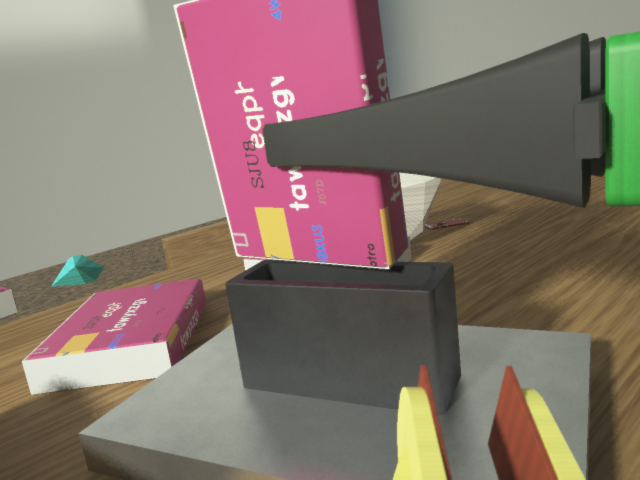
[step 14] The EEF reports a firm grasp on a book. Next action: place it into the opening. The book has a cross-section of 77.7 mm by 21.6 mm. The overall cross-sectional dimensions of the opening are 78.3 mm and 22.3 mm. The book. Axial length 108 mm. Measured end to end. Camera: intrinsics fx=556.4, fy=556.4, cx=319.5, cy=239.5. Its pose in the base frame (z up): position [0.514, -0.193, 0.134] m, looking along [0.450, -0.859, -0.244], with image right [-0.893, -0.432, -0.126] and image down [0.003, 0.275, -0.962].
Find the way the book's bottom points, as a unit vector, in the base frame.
[0.01, -0.14, -0.99]
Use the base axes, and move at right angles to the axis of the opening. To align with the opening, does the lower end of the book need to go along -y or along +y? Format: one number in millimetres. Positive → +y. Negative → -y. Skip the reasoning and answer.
15
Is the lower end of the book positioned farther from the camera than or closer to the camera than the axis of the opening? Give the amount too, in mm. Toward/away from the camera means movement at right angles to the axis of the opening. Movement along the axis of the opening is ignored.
Farther, 20 mm
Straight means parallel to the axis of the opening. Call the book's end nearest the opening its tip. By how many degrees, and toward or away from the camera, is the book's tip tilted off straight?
7.5 degrees, away from the camera.
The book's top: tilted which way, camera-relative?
Toward the camera.
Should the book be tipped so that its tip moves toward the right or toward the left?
Its tip should move toward the left.
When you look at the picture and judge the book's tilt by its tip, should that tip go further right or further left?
The tip should go further left.
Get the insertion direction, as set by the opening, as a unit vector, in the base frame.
[0.00, 0.00, -1.00]
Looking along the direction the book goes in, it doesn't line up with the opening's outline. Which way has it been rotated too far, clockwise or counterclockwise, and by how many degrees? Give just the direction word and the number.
clockwise 5.6
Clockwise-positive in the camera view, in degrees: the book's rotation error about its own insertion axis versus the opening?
5.6°
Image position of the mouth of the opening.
[335, 273]
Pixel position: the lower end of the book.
[319, 252]
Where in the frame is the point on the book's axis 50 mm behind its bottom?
[297, 140]
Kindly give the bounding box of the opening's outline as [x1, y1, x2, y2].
[239, 262, 438, 285]
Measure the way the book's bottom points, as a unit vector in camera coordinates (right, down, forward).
[0.17, 0.91, 0.37]
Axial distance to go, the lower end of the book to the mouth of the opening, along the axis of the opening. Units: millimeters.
4 mm
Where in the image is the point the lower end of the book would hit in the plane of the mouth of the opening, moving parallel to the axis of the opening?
[320, 261]
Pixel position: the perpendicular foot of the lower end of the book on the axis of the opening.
[334, 263]
